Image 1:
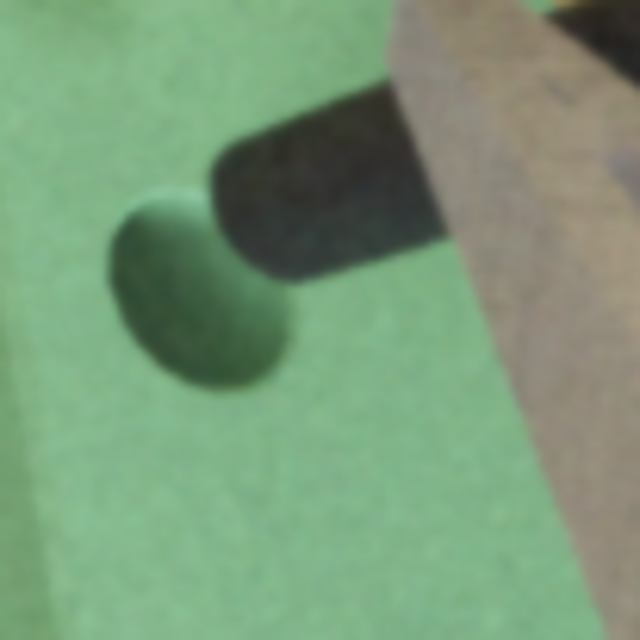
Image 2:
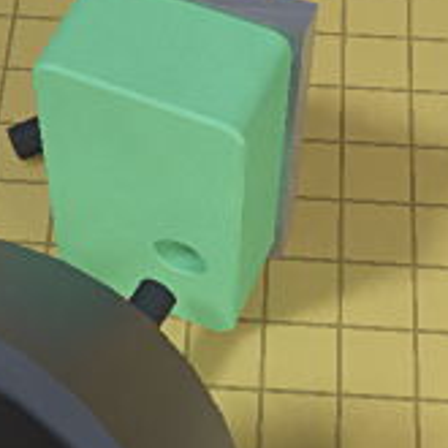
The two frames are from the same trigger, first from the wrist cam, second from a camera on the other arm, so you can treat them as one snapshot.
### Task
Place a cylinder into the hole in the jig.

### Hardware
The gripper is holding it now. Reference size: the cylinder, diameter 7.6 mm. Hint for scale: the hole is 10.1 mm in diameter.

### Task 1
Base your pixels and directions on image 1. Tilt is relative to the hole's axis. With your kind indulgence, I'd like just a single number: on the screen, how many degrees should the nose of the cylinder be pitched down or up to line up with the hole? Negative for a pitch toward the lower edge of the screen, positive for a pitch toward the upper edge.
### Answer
-3°

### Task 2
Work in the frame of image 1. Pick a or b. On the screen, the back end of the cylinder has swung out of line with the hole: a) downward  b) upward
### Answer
a

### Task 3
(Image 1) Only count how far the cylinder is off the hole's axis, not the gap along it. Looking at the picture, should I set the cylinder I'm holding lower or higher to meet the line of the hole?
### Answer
lower

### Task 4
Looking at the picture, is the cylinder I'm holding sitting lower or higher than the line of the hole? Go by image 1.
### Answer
higher

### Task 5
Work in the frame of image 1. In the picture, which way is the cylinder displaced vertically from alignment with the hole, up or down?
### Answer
Up

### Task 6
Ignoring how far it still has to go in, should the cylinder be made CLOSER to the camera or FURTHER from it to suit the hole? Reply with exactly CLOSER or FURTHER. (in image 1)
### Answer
CLOSER

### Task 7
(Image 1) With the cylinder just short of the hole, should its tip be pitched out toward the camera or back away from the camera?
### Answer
Back away from the camera

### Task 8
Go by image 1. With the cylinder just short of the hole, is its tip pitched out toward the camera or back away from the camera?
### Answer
Out toward the camera
